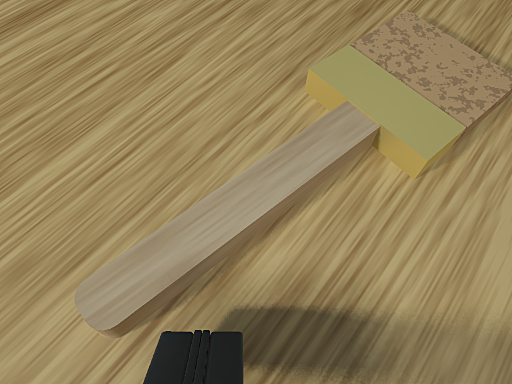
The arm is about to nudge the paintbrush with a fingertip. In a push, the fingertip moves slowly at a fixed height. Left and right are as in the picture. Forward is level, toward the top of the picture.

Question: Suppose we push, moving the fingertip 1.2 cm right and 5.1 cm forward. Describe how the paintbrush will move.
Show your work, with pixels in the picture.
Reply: The push goes from (202, 350) to (245, 198).
In the picture, it goes mostly up.
The center of mass is at (359, 122). Projected to the push's height, it's at (361, 118).
The push's line passes left of the center of mass.
Pushing up, left of the center of mass, turns it clockwise.
Answer: It slides, and turns clockwise by about 10° (seen from above).
